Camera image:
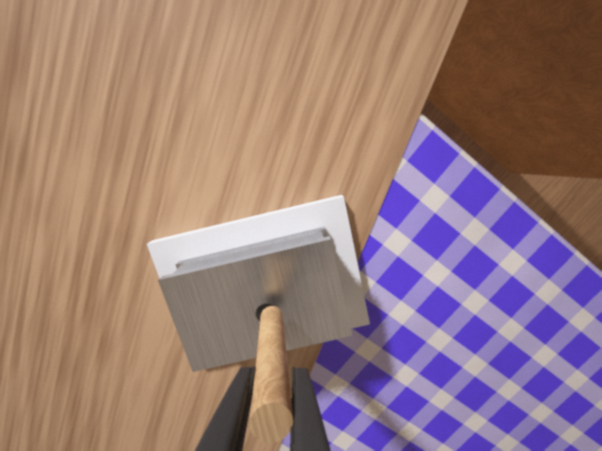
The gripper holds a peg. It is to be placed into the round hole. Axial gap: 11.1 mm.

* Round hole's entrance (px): (266, 313)
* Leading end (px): (272, 317)
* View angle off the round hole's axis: 30 degrees
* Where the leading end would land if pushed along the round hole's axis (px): (273, 308)
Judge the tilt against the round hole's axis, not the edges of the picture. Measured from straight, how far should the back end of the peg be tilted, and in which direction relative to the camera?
9°, away from the camera
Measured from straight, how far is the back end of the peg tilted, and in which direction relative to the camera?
9°, toward the camera
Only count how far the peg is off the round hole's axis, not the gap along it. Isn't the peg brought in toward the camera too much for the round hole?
Yes
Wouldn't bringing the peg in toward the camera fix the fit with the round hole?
No
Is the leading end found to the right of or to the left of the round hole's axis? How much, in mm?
3.9 mm right
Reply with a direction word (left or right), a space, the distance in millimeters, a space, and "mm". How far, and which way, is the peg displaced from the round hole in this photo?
right 3.9 mm
